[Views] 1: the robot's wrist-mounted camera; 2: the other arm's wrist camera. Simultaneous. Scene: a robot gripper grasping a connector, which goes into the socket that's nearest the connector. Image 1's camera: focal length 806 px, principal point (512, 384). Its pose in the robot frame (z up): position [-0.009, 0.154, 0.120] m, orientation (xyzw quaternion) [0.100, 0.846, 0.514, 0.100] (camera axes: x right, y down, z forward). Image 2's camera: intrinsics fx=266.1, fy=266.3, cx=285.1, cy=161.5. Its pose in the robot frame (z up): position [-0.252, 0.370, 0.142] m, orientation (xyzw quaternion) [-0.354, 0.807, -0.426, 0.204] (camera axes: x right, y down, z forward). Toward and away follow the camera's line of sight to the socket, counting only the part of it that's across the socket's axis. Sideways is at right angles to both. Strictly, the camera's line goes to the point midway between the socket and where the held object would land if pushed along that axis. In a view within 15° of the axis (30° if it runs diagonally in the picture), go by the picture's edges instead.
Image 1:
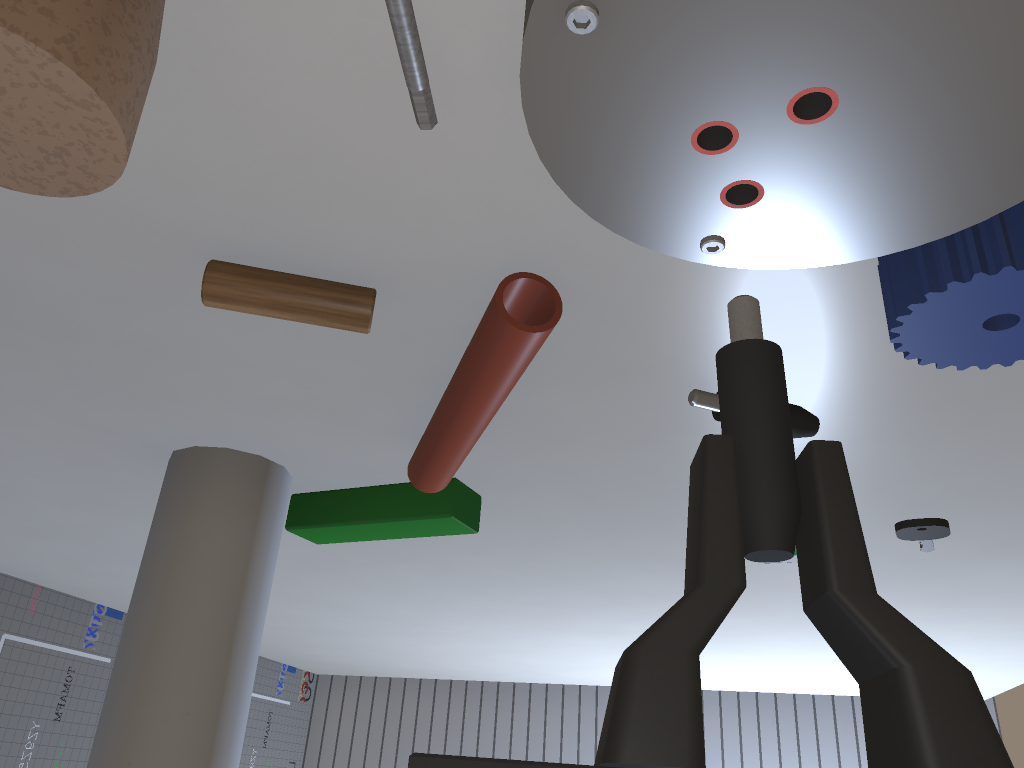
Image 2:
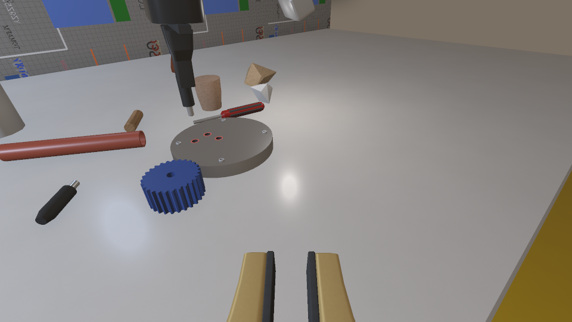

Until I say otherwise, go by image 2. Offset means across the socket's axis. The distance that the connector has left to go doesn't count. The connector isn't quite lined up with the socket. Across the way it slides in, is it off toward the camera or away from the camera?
away

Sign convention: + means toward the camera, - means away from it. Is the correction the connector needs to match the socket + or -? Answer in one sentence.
The correction is +.
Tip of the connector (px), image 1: (742, 300)
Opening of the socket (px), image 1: (741, 194)
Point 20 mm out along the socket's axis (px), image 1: (748, 279)
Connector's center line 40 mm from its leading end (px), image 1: (765, 518)
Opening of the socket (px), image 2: (194, 140)
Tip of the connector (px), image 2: (191, 115)
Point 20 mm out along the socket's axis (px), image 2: (190, 122)
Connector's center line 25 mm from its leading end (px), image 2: (185, 90)
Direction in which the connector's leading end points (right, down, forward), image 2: [0.02, 0.82, 0.57]
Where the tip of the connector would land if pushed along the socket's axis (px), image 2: (197, 139)
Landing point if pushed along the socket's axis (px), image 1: (734, 184)

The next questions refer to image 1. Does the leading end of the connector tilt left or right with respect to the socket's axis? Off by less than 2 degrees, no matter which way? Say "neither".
neither

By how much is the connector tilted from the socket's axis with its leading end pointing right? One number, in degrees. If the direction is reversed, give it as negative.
-1
